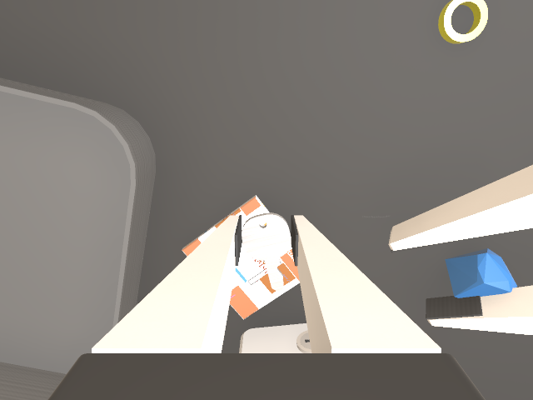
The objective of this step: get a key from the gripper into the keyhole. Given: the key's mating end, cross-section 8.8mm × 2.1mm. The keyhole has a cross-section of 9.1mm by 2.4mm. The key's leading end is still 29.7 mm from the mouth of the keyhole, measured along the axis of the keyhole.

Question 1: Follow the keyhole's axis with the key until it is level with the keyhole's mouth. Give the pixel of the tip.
(284, 332)
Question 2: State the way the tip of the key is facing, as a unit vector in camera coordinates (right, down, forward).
[0.23, 0.93, 0.27]
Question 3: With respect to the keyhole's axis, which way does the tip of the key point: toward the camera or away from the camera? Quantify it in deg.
0°
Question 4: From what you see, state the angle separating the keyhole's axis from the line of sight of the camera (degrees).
51
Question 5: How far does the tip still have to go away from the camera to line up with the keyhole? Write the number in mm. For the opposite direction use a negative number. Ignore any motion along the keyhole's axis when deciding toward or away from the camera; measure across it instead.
-9.1
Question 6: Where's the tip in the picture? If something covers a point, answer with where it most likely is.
(280, 290)
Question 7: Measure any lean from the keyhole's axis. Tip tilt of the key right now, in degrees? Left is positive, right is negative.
-7°
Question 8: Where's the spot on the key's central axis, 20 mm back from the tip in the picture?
(272, 260)
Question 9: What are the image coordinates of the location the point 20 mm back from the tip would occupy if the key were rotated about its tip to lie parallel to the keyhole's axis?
(276, 259)
